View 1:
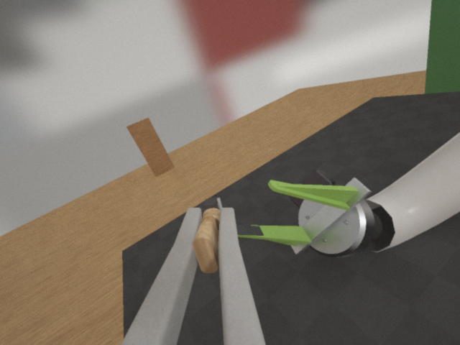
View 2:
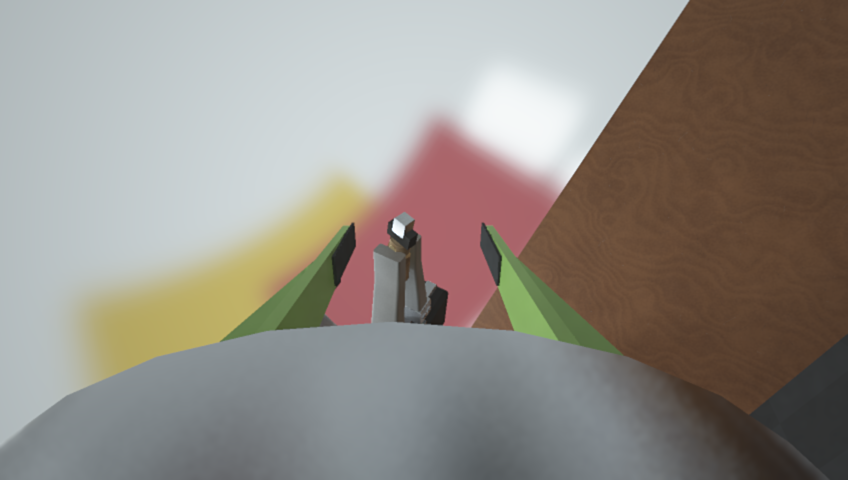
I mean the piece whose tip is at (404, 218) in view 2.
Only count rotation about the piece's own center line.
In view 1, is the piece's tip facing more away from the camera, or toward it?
away
